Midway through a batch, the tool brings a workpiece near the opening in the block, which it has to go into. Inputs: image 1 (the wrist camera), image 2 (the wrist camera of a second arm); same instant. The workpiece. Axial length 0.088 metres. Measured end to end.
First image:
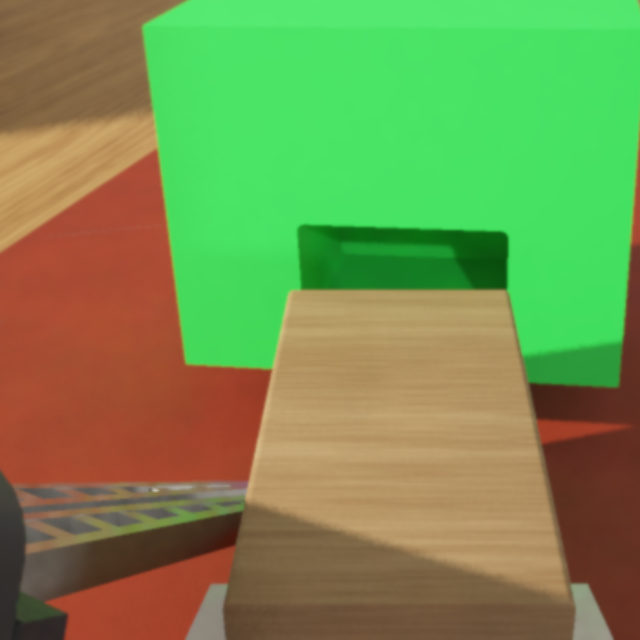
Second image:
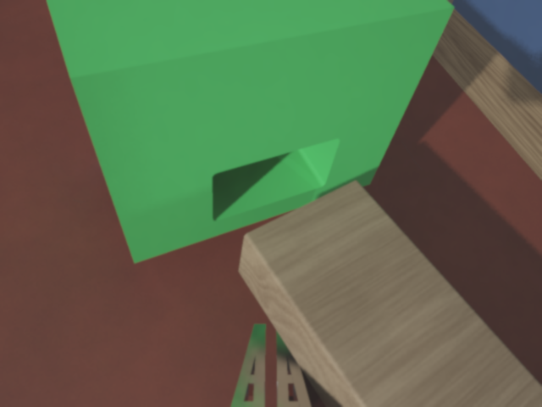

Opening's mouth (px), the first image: (402,283)
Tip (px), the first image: (399,344)
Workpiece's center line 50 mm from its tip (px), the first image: (399,495)
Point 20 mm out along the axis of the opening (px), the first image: (388,325)
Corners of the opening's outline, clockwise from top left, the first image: (296,223), (509,231), (506,341), (303,332)
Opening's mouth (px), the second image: (275,180)
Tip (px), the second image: (297,226)
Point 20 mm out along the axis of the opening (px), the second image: (302,226)
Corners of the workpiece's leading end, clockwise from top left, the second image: (244,234), (357,179), (337,219), (238,272)
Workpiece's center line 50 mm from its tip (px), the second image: (396,355)
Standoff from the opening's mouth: 16 mm
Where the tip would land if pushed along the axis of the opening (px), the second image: (277,190)
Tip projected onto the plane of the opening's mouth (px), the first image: (409,309)
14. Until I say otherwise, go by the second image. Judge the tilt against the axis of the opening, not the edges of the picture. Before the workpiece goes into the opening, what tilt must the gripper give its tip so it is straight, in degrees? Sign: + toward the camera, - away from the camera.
-4.5°
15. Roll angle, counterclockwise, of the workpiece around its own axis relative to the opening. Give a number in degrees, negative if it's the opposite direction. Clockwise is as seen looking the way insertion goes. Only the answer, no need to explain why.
-1.4
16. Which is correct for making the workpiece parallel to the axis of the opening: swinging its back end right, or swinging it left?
Left
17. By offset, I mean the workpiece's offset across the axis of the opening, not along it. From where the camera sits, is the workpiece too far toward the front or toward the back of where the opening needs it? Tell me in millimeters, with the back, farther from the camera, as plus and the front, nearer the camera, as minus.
+6 mm
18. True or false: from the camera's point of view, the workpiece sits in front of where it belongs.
False
